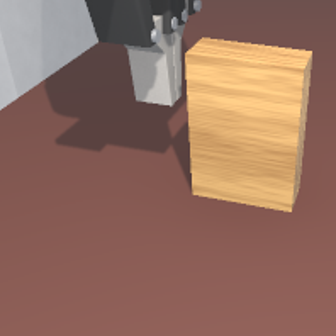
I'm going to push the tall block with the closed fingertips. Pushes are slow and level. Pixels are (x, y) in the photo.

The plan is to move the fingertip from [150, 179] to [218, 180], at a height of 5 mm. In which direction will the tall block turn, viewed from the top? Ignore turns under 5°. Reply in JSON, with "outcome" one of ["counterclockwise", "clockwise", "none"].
{"outcome": "none"}
